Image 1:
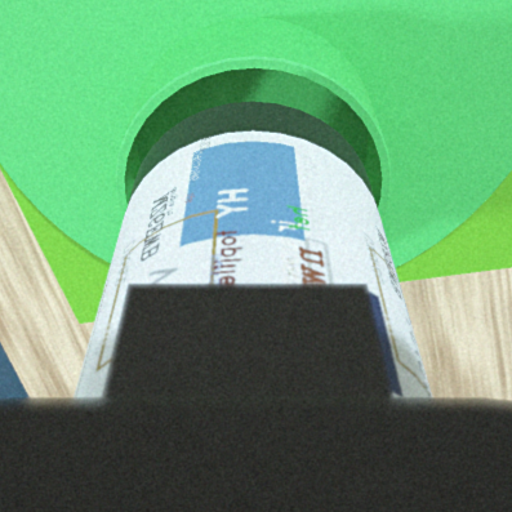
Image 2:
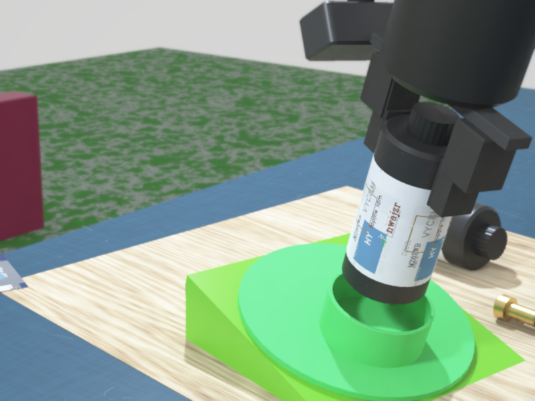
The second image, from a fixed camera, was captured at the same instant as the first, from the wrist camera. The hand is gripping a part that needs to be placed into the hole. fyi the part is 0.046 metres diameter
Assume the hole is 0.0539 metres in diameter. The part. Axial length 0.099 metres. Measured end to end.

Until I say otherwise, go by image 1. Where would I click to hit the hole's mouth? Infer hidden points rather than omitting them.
(253, 197)

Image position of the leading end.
(251, 212)

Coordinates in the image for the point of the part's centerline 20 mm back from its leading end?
(252, 277)

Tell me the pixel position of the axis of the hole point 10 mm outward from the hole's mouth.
(253, 224)

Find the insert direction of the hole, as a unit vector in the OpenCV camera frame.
[0.00, -0.68, 0.73]

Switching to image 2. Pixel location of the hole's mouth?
(381, 298)

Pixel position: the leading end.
(383, 279)

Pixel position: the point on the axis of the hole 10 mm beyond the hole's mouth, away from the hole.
(386, 283)

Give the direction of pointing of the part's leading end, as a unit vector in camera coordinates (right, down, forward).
[-0.19, 0.84, 0.50]

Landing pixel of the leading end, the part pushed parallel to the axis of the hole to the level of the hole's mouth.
(378, 295)

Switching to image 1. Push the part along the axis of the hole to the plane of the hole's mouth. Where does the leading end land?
(251, 185)

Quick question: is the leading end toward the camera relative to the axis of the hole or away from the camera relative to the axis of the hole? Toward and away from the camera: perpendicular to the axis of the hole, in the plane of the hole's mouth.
Toward

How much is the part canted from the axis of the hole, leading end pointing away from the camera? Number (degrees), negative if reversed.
0

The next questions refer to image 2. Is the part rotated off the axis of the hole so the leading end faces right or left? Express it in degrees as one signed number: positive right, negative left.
0
